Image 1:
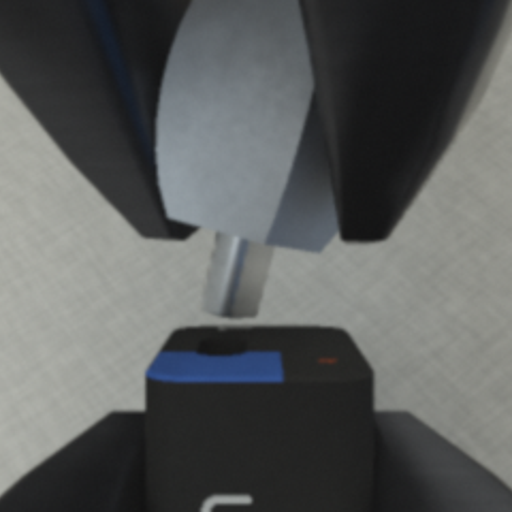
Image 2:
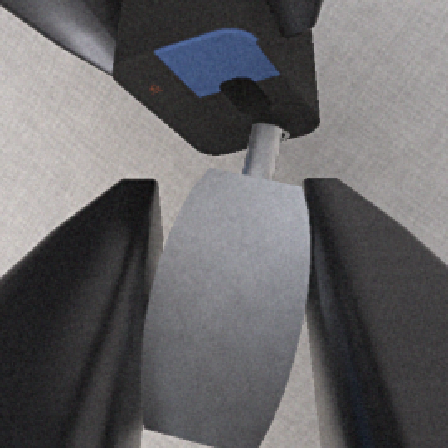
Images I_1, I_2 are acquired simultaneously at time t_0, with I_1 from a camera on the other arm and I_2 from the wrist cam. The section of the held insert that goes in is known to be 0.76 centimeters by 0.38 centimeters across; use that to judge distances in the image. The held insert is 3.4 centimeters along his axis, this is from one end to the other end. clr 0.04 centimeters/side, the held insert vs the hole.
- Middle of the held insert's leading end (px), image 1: (227, 313)
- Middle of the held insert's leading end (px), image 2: (266, 135)
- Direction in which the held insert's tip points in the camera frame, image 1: [-0.25, 0.97, 0.06]
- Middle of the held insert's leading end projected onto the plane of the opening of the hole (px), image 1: (227, 335)
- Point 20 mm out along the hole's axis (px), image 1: (221, 126)

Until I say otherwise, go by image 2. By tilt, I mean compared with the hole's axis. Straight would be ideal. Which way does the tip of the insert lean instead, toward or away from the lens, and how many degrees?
Toward the lens, 7°
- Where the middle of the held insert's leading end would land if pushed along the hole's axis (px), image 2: (266, 120)
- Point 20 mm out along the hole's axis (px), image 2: (248, 260)
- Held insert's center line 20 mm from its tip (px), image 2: (232, 298)
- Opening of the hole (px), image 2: (246, 96)

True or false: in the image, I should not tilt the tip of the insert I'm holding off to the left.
False

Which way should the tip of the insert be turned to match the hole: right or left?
Left

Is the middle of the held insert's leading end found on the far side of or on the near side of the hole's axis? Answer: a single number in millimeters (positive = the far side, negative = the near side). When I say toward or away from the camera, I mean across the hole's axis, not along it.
6

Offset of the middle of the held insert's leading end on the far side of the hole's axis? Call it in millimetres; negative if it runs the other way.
6

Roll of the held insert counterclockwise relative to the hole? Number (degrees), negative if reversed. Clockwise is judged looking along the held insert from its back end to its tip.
-28

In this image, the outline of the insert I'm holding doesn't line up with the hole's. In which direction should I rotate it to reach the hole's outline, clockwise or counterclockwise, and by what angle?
Counterclockwise, 28°.
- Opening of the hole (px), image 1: (222, 346)
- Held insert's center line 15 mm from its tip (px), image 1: (265, 166)
